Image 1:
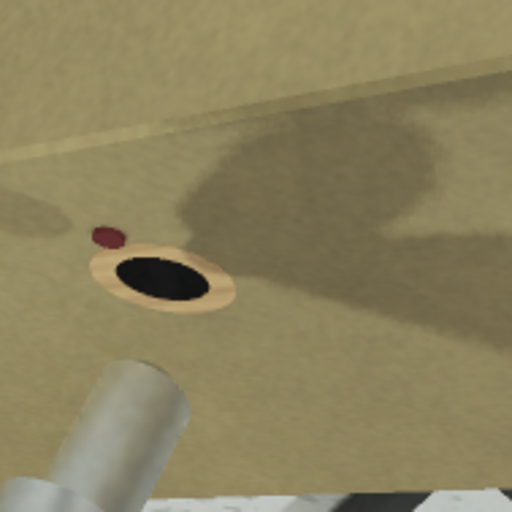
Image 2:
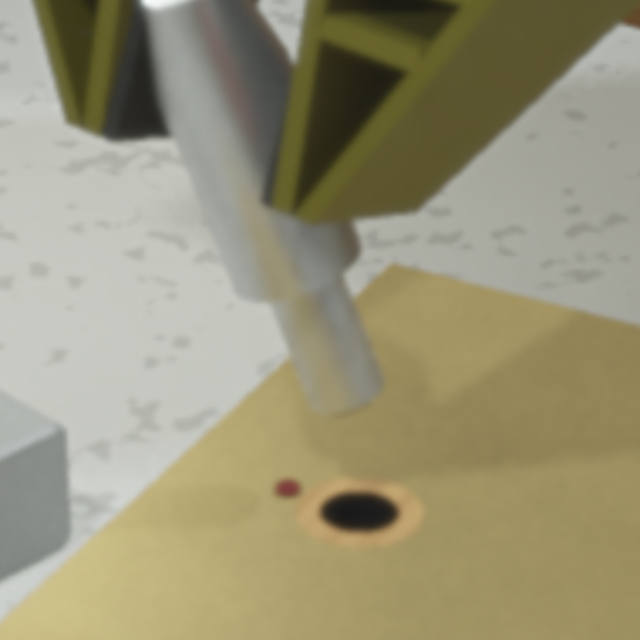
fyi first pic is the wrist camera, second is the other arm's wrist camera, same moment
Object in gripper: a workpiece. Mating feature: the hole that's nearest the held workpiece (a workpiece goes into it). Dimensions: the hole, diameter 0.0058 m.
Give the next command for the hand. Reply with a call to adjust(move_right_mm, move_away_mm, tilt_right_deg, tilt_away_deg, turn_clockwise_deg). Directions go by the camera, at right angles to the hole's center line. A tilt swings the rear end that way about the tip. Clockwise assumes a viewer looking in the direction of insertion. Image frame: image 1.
adjust(-0.4, 2.3, 16, 11, 0)
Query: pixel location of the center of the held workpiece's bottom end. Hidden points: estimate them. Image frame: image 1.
x=152, y=383
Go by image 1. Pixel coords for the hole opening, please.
x=162, y=278
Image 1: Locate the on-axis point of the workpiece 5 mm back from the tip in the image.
x=115, y=450
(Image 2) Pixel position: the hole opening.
x=359, y=512
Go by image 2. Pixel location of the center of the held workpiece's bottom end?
x=350, y=402
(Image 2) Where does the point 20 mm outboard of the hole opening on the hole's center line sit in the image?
x=360, y=261
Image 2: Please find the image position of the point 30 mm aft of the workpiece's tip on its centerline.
x=202, y=22
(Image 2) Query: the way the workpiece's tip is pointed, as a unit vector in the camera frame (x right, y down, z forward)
[0.37, 0.86, 0.34]
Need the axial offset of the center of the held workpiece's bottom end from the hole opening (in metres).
0.0076 m
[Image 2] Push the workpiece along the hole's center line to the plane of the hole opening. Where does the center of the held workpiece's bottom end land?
x=350, y=494
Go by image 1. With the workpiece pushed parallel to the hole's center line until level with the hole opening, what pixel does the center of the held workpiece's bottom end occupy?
x=171, y=263
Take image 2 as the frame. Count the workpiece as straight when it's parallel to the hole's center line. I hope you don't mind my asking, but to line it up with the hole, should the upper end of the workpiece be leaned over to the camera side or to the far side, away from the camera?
Camera side
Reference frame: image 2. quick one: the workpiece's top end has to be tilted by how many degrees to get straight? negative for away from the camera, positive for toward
+4°
